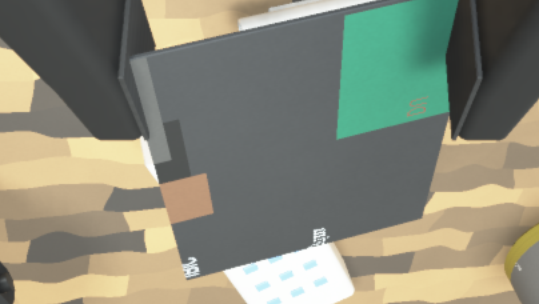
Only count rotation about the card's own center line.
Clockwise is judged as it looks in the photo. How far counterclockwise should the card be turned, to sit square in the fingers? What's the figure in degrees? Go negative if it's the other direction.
-15.6
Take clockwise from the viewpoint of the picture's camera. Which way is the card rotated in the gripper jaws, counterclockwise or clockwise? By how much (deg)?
Counterclockwise, 15.6 deg
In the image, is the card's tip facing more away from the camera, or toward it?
Away
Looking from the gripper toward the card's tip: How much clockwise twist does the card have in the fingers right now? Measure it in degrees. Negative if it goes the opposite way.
-15.6
